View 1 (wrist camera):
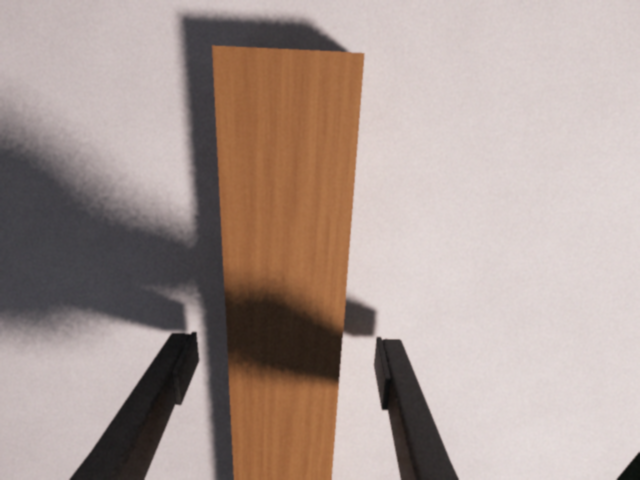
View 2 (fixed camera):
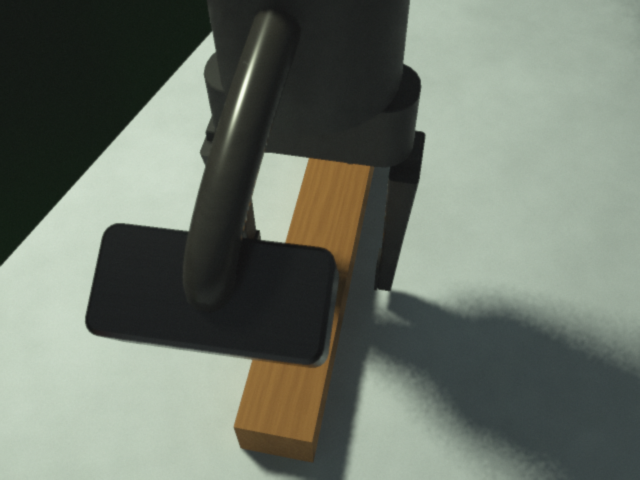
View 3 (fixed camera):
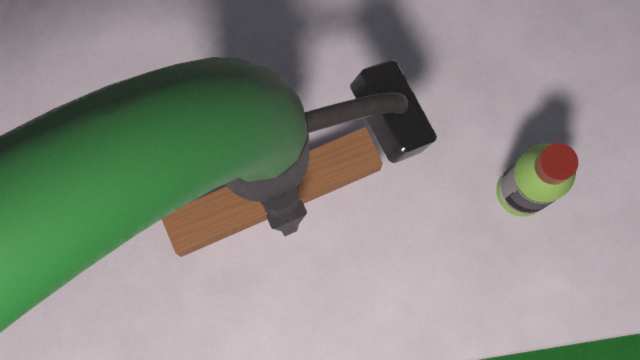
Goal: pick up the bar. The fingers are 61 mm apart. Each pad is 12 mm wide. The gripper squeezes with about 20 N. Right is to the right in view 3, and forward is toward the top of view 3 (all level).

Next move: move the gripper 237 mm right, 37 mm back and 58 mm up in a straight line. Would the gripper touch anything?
Yes
